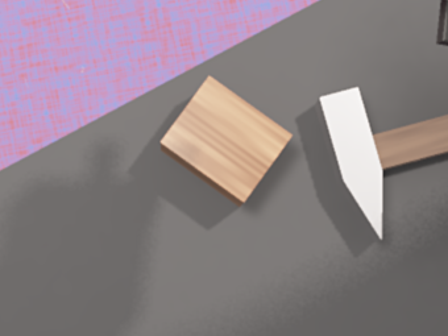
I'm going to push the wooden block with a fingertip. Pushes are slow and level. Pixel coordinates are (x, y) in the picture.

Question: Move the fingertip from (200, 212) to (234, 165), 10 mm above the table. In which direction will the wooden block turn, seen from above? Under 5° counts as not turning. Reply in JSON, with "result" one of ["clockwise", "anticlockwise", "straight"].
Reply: {"result": "anticlockwise"}
